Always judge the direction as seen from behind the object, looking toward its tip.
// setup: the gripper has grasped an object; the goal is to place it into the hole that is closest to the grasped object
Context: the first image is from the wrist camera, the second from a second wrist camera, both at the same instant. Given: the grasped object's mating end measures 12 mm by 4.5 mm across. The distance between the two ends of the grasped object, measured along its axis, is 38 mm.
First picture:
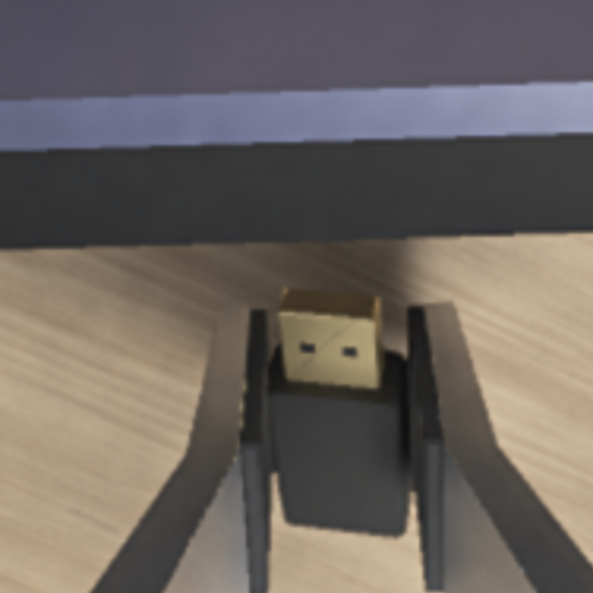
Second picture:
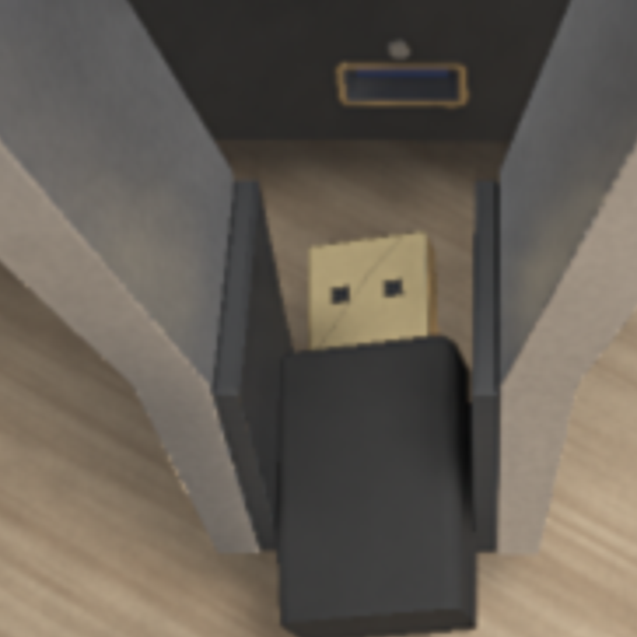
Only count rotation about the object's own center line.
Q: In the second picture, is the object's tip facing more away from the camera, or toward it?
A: Away
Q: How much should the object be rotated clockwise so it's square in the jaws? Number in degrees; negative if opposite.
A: 11
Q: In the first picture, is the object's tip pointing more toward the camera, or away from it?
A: Toward
